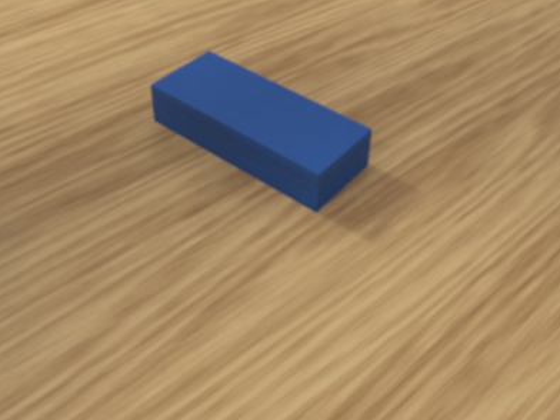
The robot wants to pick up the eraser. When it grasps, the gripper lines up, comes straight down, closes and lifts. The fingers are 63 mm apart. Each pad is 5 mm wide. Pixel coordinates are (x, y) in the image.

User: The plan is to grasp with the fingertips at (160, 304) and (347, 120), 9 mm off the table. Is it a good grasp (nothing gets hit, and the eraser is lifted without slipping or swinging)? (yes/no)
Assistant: no
